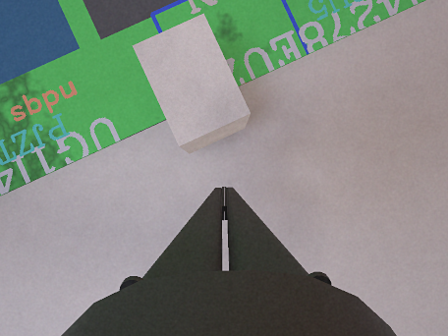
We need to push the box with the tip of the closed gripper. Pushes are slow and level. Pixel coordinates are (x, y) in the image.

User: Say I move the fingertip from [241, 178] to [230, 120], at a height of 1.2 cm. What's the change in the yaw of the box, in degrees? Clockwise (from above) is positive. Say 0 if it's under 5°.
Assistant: -10

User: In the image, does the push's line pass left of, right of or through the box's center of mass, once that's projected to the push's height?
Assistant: Right of it

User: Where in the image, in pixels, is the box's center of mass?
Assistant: [195, 92]
